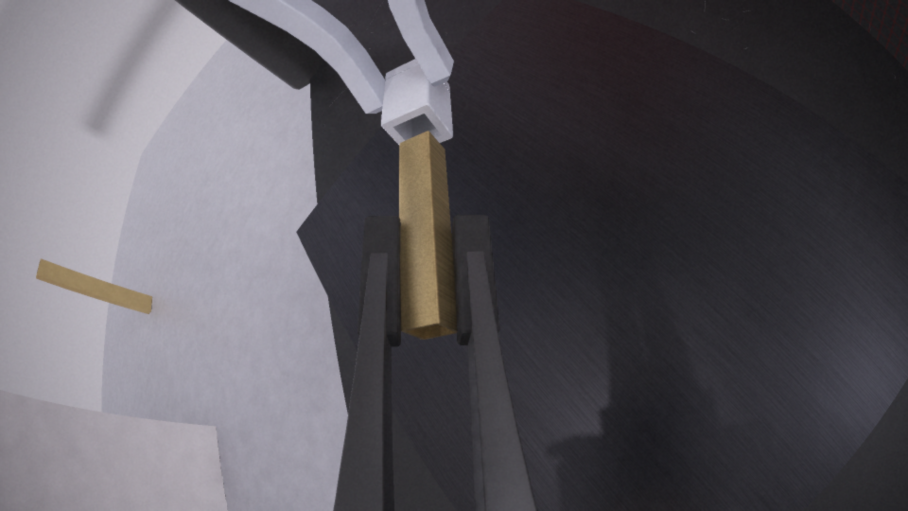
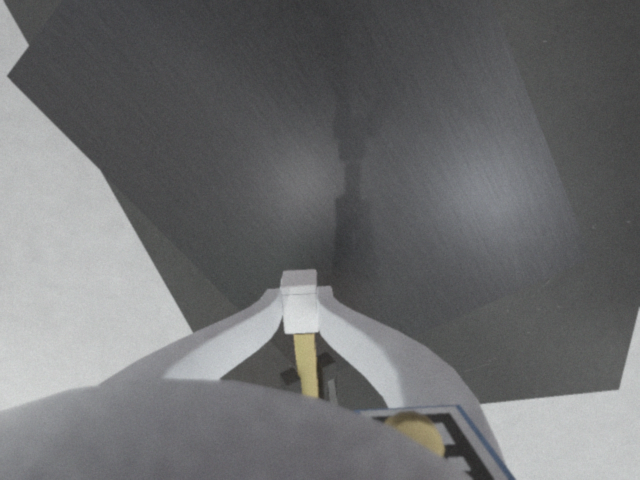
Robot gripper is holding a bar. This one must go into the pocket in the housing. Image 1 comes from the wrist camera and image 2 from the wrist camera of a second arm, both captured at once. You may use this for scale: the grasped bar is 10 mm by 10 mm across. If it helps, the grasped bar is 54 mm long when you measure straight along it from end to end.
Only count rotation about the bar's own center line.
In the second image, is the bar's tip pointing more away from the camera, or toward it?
toward

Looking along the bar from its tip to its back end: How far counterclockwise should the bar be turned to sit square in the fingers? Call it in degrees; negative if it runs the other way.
30

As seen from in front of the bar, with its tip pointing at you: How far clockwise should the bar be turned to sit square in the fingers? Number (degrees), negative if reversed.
-30

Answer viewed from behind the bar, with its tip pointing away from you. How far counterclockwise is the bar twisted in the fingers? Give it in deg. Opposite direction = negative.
30
